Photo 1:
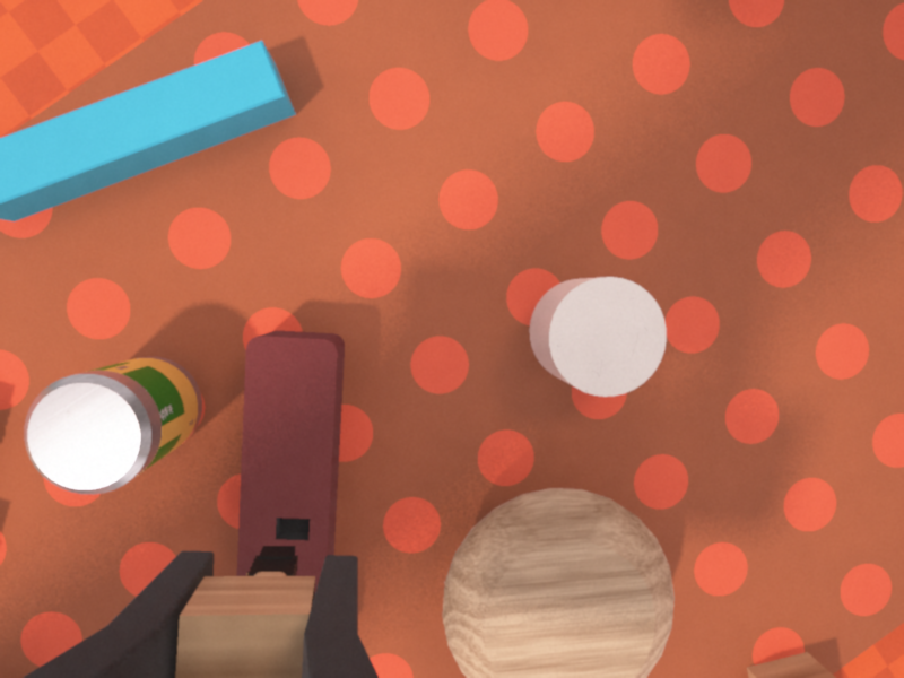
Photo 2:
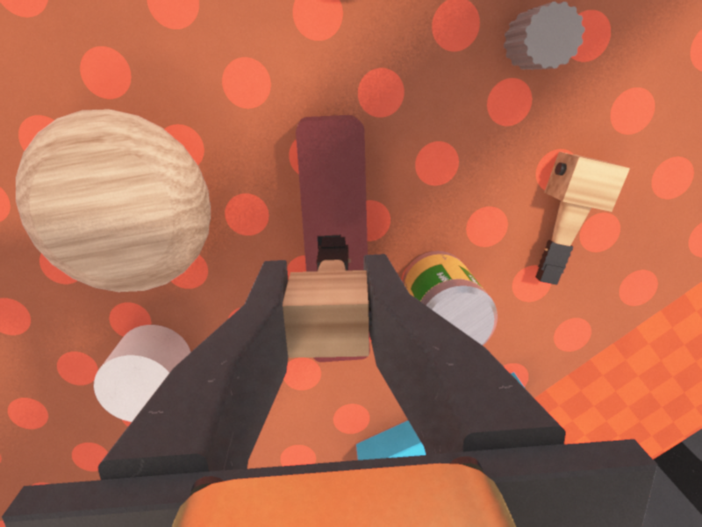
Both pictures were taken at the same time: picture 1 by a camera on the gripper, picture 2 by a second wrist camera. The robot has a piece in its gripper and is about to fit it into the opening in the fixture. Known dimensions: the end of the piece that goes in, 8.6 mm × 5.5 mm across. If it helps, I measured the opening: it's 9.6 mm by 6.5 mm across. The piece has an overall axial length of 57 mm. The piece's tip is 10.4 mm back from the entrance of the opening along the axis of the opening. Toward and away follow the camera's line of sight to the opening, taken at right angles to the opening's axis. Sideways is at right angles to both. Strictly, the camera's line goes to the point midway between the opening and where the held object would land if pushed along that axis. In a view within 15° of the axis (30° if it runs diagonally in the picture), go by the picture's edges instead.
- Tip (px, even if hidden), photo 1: [279, 555]
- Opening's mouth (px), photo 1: [292, 529]
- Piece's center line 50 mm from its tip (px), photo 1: [249, 643]
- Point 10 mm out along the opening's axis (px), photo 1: [286, 543]
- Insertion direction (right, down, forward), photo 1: [-0.07, -0.07, 1.00]
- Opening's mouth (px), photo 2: [329, 243]
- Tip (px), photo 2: [334, 243]
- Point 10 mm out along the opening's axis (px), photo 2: [330, 251]
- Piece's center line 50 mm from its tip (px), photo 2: [328, 316]
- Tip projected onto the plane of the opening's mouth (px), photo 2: [333, 234]
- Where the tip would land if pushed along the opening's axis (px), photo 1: [286, 539]
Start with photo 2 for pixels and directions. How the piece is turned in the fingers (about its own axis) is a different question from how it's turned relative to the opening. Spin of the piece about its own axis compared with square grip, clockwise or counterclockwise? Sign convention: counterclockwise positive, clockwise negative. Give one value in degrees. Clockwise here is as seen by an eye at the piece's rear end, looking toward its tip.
0
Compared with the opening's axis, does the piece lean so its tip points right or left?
Right
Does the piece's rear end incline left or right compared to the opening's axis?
Left
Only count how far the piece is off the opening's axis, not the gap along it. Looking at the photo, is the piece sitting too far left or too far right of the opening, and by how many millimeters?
Too far right, 1.9 mm
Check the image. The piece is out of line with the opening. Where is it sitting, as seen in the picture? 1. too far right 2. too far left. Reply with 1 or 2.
1
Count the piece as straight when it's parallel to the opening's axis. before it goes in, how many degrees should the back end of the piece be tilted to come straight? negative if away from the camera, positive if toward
+6°
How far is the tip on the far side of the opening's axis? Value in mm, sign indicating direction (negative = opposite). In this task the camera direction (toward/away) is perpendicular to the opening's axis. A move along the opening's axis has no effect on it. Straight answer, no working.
-3.2
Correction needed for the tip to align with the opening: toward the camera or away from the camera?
Away
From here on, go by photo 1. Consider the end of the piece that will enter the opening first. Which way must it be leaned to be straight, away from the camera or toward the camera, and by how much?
Toward the camera, 7°
